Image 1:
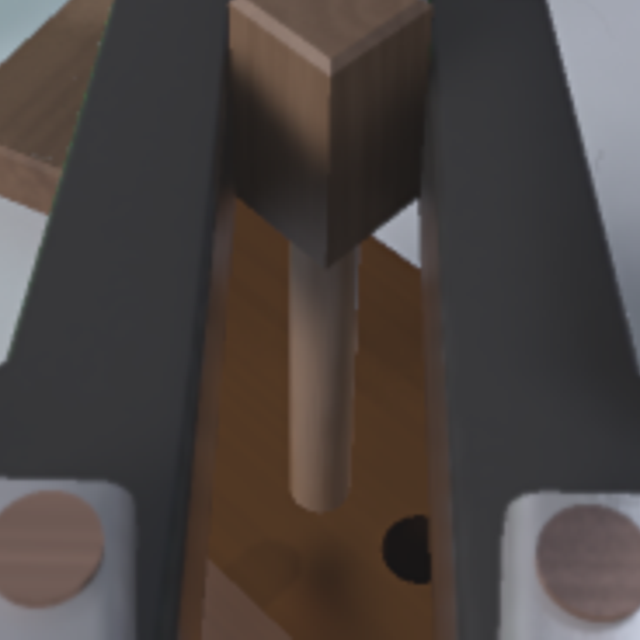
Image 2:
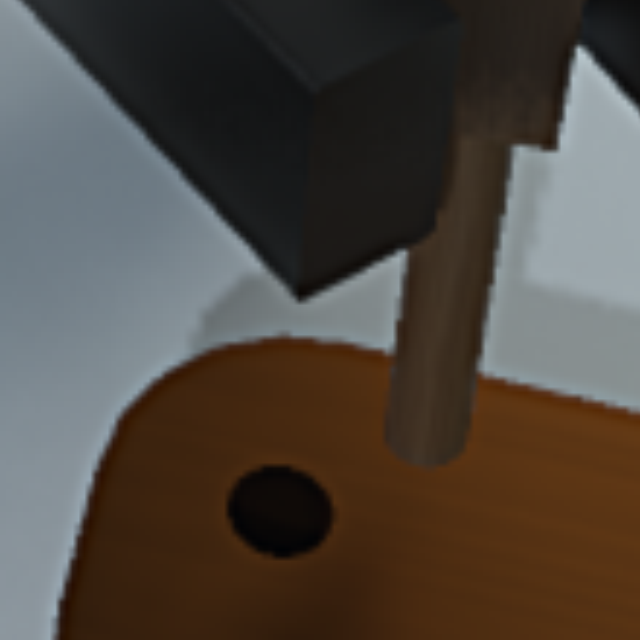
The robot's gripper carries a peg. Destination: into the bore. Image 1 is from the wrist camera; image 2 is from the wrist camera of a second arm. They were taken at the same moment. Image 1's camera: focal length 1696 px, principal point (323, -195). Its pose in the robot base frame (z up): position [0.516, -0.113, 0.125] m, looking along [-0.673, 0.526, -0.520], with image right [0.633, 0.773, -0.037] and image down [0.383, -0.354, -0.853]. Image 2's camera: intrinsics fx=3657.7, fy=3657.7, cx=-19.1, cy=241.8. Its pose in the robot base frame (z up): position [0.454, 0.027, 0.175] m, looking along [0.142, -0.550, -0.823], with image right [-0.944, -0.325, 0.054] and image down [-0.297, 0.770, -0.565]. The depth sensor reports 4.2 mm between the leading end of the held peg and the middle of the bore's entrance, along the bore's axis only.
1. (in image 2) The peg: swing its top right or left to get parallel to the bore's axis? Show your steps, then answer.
Bottom at (425, 435)
30 mm back along its center line: (482, 41)
If it were straight, that would be at (537, 54)
The difference has a component of 56.4 px left
At about 24.46 px/mm, that's 56.4 / 24.46 = 2.3 mm
Its top leans asin(2.3 / 30) = 4° that way, so its bottom points right
So: right
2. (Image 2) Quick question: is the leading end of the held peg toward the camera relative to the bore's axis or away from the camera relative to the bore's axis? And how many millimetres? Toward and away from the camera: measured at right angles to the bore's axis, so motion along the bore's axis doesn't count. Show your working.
Image 2: bottom at (425, 435), bore at (280, 511)
Image 1: bottom at (320, 487), bore at (419, 549)
Let g be the gap along the axis, d the offset away from image 2's camera, and s the offset to the right in image 2
s ≈ 5.8 mm
In image 2 it looks 5.2 mm out along the axis: 0.52 g + 0.85 d - 0.03 s = 5.2
In image 1 it looks 3.7 mm out along the axis: 0.57 g - 0.57 d + 0.58 s = 3.7
Solving: g = 4.3 mm, d = 3.7 mm
So: 3.7 mm away
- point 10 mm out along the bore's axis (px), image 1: (418, 452)
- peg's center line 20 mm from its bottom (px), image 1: (324, 292)
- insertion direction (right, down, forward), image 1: [0.04, 0.85, 0.52]
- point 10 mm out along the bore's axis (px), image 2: (306, 401)
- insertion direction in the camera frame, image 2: [-0.05, 0.57, 0.82]
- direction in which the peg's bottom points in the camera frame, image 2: [0.02, 0.58, 0.81]
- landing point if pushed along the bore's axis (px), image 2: (412, 480)
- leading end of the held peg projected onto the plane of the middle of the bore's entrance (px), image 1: (322, 527)
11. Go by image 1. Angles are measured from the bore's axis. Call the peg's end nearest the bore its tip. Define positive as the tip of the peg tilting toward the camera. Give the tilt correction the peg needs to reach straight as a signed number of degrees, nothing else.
3
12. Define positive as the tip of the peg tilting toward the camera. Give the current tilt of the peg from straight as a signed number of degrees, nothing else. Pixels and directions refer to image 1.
-3
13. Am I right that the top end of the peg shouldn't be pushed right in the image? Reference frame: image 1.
Yes
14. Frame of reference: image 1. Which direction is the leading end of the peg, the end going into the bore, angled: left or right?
left
